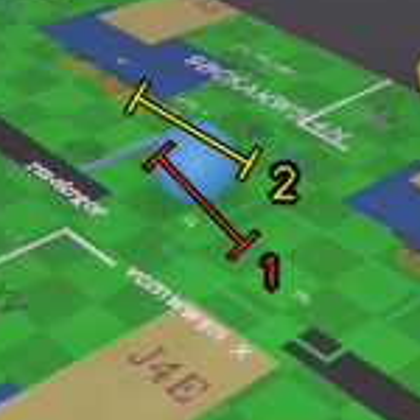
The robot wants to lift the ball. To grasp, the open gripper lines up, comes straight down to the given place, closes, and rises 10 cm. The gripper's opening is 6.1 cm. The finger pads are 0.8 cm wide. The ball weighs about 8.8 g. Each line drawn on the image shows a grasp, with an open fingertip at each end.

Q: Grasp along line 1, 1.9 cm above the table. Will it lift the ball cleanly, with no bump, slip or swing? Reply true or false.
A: false
